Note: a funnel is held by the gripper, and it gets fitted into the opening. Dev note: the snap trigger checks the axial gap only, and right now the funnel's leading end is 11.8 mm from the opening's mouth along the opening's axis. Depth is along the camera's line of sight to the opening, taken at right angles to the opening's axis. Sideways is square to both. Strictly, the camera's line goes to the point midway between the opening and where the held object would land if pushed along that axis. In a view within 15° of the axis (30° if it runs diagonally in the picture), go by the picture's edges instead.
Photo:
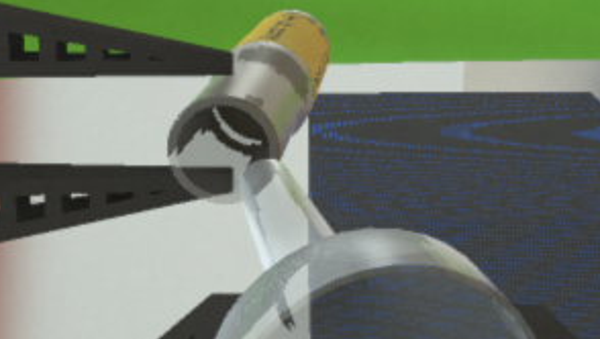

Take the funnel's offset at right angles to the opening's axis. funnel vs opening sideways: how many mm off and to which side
10.1 mm, right

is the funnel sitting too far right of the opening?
yes

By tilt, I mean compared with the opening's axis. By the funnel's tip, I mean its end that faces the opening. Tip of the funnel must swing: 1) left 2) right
2

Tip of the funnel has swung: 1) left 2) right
1

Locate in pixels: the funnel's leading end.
(265, 185)

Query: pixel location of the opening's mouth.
(223, 150)

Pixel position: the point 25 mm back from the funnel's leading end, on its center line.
(290, 234)

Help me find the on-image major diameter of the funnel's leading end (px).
55 px

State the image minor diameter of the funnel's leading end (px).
51 px

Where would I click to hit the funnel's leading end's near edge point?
(278, 161)

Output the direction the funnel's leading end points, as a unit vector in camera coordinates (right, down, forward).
[-0.27, -0.21, 0.94]

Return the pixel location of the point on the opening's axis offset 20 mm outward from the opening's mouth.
(202, 181)

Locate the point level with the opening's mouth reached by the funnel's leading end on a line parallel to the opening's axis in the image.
(273, 166)

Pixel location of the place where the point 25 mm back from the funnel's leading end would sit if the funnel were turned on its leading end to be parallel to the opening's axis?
(244, 233)

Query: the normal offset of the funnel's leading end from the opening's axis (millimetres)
10.3 mm
